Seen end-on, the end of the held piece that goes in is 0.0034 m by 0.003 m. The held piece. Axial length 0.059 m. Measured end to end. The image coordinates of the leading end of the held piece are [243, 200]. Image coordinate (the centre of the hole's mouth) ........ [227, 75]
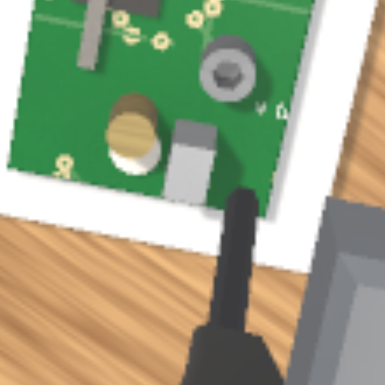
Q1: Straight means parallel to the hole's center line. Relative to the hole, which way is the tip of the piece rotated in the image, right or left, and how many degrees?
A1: Right, 2 degrees

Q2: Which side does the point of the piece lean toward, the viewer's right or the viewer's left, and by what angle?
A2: The viewer's right, 2°

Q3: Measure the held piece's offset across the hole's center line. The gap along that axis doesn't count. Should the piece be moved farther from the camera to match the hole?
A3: No

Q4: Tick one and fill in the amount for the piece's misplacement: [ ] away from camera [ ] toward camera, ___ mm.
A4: Away from camera, 5 mm

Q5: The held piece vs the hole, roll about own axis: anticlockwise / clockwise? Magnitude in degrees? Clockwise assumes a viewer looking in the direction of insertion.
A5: Unclear from this view: somewhere between 4 degrees clockwise and 25 degrees anticlockwise. A closer look or another angle would help.

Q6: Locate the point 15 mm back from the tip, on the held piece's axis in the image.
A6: [235, 256]

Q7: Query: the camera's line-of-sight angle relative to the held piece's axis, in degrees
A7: 21

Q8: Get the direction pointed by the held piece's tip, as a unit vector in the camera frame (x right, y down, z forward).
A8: [0.06, -0.45, 0.89]

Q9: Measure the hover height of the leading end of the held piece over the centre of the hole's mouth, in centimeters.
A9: 2.6

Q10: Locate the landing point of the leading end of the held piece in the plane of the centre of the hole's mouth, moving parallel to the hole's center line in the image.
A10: [245, 115]

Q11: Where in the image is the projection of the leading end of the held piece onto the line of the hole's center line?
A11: [223, 156]
